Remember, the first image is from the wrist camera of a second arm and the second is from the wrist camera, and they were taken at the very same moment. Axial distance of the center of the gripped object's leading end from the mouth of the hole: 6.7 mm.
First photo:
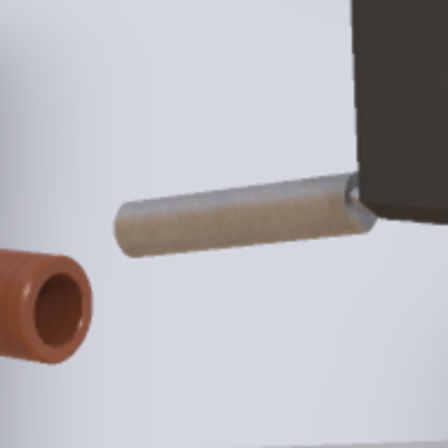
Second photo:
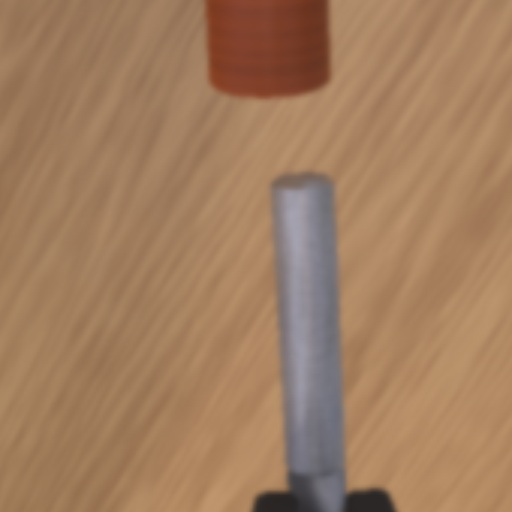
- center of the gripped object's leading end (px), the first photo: (127,230)
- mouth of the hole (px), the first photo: (59,310)
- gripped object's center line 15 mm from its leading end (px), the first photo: (243,216)
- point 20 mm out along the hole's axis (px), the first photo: (208,331)
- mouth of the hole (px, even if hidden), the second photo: (269,82)
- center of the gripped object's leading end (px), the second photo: (302,176)
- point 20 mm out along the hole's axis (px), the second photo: (275,269)
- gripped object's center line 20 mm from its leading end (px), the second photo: (311,379)
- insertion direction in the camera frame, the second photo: [-0.03, -0.85, -0.52]
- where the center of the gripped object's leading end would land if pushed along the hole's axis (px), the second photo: (300,108)
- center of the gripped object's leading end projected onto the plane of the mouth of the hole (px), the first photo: (80,225)
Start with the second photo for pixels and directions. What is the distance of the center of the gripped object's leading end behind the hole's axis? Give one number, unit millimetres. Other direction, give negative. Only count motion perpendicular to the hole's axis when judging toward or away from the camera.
-9.1
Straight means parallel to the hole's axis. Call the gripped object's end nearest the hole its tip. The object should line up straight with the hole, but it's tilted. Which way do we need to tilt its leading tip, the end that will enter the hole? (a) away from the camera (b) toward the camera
b
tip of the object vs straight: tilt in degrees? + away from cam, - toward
+10°
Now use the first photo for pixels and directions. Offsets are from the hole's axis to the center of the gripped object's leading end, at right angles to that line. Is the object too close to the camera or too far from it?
Too far
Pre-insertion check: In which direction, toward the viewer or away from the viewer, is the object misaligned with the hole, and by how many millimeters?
Away from the viewer, 1.7 mm
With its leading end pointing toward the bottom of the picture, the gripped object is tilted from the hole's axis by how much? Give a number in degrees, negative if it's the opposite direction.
10
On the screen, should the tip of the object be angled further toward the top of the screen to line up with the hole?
Yes
